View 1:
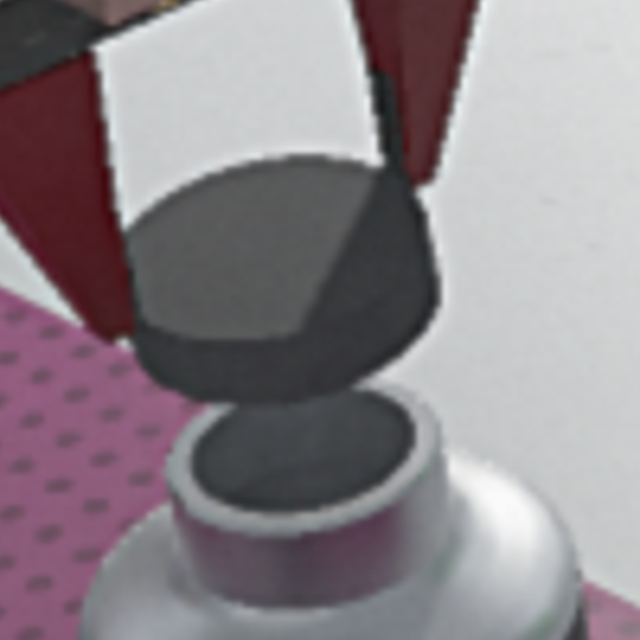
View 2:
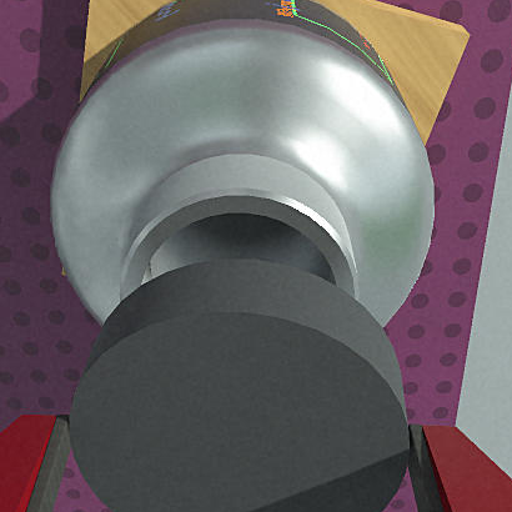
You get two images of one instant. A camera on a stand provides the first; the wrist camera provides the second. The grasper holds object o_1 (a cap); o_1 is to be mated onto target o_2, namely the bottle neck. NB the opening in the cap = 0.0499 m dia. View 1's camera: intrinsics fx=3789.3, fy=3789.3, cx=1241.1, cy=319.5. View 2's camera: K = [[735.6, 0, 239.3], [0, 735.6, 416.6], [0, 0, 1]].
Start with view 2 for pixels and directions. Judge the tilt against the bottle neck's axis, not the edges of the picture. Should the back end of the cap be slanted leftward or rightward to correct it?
It should be slanted rightward.
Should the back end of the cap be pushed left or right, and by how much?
Right, 3°
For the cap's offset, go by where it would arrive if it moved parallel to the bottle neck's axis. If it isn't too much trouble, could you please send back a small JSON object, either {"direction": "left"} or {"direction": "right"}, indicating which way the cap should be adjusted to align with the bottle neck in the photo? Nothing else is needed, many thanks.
{"direction": "left"}
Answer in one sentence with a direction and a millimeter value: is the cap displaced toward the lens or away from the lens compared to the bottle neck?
It is displaced 1 mm away from the lens.
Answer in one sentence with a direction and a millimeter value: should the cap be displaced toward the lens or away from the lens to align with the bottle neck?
It should be displaced 1 mm toward the lens.
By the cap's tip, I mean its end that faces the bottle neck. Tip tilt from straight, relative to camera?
2° toward the camera.
